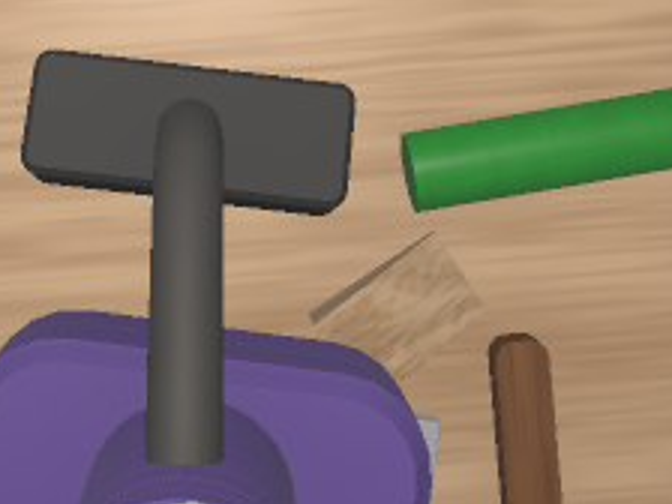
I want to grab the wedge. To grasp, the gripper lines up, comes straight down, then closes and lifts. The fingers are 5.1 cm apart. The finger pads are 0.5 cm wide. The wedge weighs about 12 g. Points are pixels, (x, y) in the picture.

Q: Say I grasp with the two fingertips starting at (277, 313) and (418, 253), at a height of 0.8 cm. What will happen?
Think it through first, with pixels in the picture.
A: Way in: clear.
The fingers overlap it by 0.7 cm from their tips.
They meet a corner or a slope.
That's too steep for friction to hold.
Answer: It slips out as the fingers close.
